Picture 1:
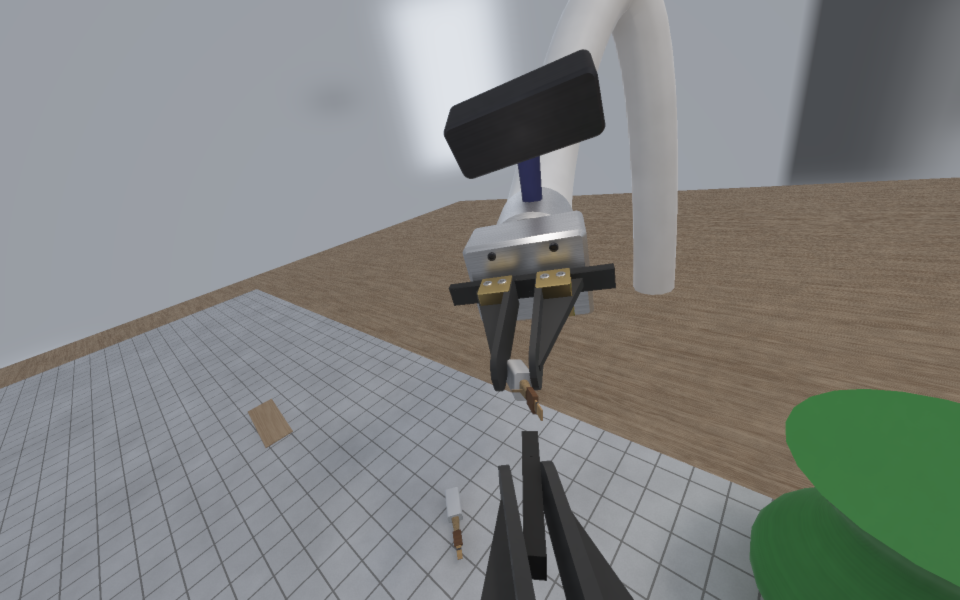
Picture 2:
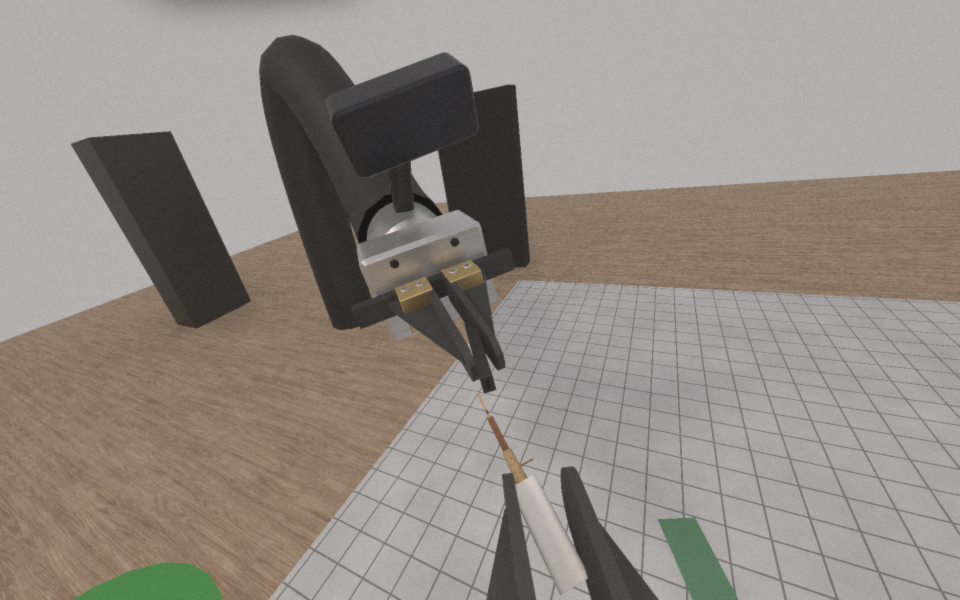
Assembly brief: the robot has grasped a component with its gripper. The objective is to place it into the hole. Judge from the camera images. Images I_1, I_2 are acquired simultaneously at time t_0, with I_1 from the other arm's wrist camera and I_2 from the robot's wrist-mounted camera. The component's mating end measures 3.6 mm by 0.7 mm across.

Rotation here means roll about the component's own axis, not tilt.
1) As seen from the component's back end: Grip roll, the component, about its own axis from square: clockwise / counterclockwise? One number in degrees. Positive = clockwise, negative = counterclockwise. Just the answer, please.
-8
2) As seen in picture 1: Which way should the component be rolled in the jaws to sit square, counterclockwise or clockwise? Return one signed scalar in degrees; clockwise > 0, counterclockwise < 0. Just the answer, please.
-8
